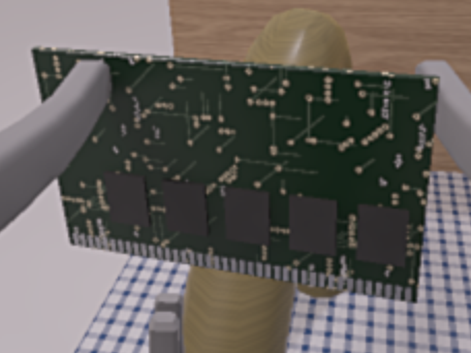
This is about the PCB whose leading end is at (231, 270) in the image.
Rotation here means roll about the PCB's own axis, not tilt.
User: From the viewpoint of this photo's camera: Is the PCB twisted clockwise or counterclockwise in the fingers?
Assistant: clockwise
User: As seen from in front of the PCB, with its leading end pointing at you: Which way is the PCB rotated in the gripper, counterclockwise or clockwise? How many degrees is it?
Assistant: 16 deg counterclockwise
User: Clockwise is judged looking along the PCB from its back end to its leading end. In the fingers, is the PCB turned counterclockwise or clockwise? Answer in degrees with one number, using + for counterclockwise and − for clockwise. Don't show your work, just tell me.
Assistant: -16
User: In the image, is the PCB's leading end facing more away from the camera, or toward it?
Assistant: away
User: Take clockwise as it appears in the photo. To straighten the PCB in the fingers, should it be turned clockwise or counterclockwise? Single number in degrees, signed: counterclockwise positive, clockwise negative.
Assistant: 16
